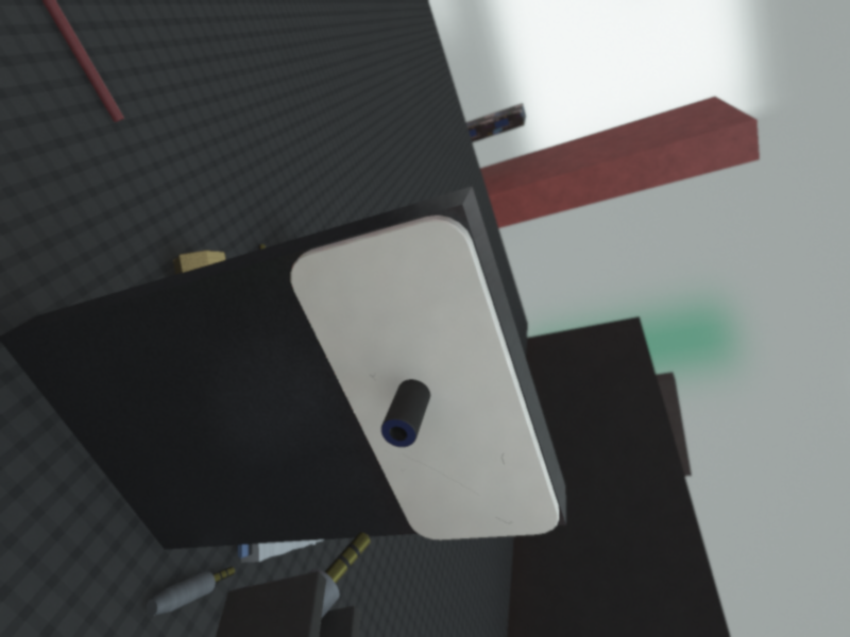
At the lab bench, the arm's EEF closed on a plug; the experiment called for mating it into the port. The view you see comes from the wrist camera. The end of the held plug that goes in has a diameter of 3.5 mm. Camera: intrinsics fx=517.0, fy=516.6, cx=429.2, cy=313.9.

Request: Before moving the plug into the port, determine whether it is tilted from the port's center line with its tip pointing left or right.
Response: Right
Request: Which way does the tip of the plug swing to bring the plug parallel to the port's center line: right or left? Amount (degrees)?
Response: 19° left
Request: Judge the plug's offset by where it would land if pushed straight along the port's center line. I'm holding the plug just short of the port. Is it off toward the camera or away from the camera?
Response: It's off away from the camera.
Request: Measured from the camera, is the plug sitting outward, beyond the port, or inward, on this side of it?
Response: Outward
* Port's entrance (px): (398, 433)
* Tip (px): (365, 536)
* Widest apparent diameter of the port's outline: 19 px
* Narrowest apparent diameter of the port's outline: 14 px
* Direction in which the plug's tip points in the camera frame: [0.52, -0.38, 0.77]
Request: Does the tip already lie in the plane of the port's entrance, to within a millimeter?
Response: No
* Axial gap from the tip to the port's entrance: 10 mm
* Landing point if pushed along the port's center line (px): (378, 501)
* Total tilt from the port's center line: 19°
